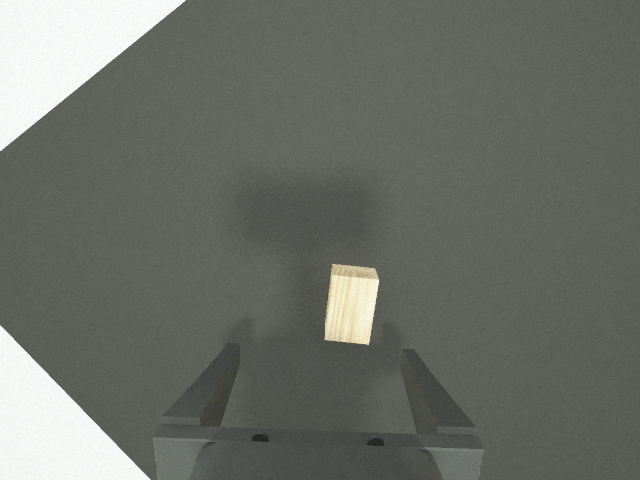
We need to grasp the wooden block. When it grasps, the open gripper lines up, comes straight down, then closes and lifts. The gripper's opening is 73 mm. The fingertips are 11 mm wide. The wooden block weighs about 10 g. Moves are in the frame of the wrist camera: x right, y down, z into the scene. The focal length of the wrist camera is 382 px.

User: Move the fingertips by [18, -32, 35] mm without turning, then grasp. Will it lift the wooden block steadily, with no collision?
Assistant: Yes

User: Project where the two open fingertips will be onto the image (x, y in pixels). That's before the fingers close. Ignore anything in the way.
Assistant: [285, 275] and [420, 279]

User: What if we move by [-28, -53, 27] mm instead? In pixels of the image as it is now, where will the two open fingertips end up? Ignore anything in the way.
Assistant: [197, 237] and [336, 241]
